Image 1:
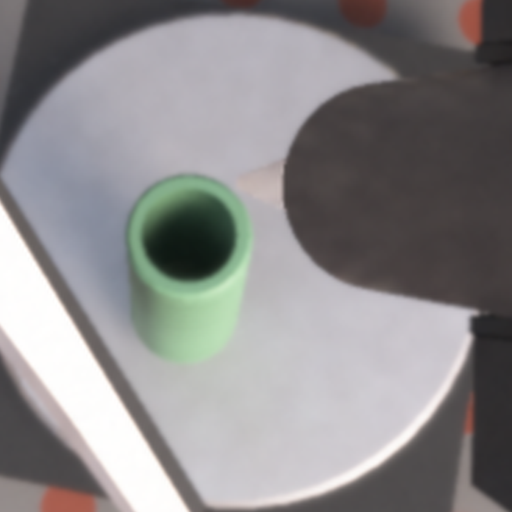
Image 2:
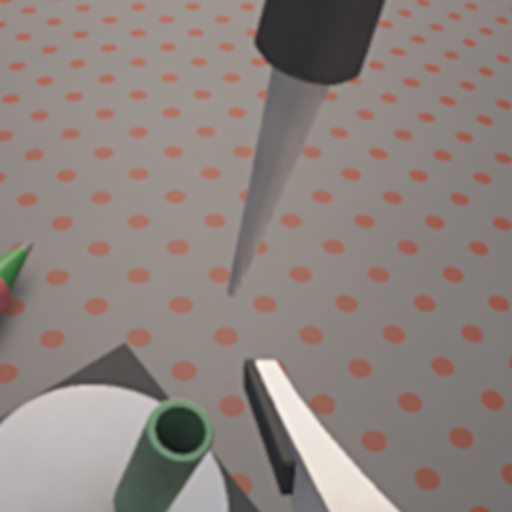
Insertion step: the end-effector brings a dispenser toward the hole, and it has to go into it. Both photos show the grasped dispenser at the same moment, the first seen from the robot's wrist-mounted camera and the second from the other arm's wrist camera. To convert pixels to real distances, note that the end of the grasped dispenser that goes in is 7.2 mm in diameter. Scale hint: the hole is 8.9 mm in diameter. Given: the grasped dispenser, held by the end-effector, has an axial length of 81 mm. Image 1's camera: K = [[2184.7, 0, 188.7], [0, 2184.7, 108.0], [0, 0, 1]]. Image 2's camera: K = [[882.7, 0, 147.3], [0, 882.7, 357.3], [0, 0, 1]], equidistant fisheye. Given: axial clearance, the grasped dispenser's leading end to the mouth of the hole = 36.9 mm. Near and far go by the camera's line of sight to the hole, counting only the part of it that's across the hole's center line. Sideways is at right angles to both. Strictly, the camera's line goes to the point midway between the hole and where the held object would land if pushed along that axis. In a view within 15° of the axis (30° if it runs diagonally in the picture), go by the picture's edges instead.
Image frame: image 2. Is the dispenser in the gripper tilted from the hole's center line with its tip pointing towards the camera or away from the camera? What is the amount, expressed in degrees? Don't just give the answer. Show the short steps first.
If it were straight, the dispenser would be seen about 34° from end-on
It's seen about 50° from end-on
Its back end leans 50 - 34 = 16° away from the camera, so its tip points towards the camera
Answer: Towards, 16 degrees

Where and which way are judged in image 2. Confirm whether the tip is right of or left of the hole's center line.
Left

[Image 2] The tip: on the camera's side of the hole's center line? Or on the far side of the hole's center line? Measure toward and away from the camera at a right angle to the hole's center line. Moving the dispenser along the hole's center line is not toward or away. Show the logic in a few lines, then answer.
Tip at (231, 293), hole at (180, 430)
Gap along the axis ≈ 36.9 mm
Pushed straight in, it lands at (177, 402)
Its miss has a component of 23.3 px away from the camera
Scale that way ≈ 5.32 px/mm
Offset = 23.3 / 5.32 = 4.4 mm
Answer: Far side
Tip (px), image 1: (245, 182)
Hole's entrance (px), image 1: (189, 234)
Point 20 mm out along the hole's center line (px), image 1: (192, 187)
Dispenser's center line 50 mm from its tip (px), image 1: (456, 188)
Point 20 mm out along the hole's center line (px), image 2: (207, 380)
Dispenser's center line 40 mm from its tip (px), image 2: (316, 25)
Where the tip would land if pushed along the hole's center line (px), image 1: (230, 272)
